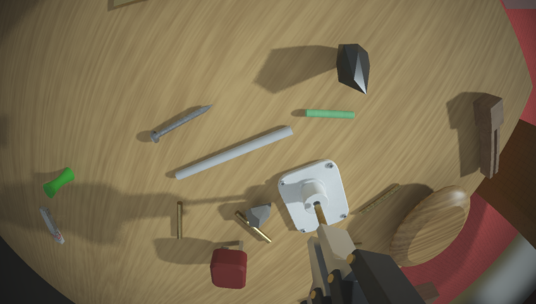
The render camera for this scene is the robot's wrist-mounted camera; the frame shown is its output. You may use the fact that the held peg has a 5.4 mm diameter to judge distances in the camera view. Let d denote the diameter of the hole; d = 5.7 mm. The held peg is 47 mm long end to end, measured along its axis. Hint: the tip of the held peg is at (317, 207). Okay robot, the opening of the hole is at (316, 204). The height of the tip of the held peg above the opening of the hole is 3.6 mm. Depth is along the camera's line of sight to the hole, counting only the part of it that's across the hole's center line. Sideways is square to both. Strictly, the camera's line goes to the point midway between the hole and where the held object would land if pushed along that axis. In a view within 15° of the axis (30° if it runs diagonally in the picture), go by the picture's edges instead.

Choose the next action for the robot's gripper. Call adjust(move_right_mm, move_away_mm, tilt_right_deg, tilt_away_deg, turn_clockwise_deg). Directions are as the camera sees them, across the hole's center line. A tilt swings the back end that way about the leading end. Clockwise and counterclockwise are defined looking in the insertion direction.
adjust(0.0, 0.0, 0, 0, 0)

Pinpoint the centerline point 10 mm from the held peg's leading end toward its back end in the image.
(320, 215)

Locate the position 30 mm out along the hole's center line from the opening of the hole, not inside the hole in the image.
(325, 231)

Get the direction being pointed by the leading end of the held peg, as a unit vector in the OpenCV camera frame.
[-0.01, -0.39, 0.92]
